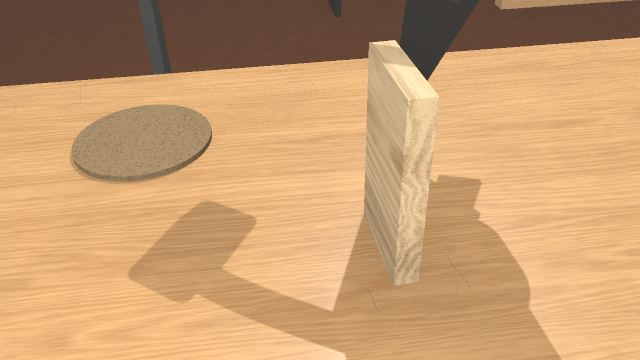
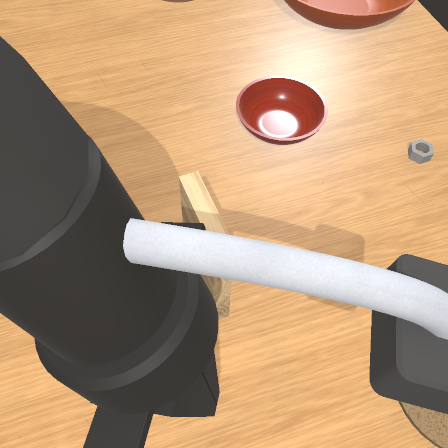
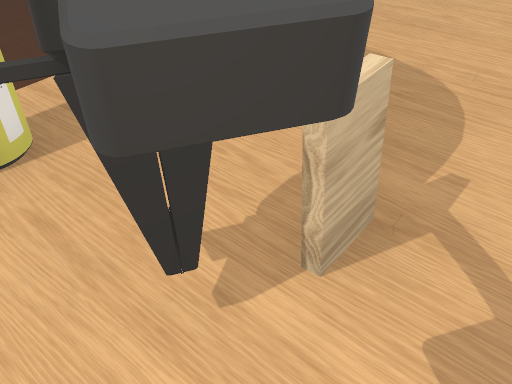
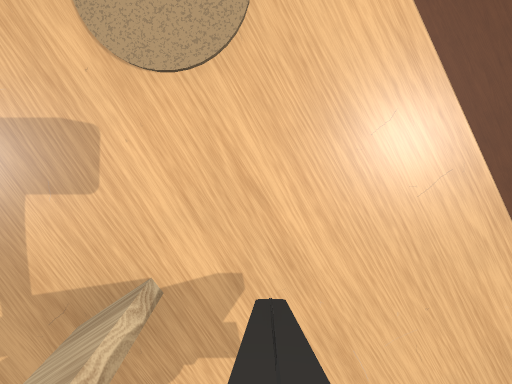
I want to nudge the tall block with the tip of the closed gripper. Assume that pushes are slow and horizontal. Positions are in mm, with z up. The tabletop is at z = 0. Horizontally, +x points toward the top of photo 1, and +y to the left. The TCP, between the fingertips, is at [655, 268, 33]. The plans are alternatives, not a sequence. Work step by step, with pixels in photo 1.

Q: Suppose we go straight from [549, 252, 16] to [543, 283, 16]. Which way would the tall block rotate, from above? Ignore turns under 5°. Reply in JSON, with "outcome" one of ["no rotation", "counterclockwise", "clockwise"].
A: Center of mass: [394, 165]
Path: [457, 237] to [396, 246]
Looking along the push, its line passes 18 mm left of the center of mass.
Pushing on the left turns it clockwise.
Answer: {"outcome": "clockwise"}

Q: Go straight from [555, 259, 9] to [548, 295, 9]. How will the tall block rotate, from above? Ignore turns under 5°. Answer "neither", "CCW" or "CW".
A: Center of mass: [394, 165]
Path: [440, 239] to [369, 250]
Looking along the push, its line passes 11 mm left of the center of mass.
Pushing on the left turns it clockwise.
Answer: CW
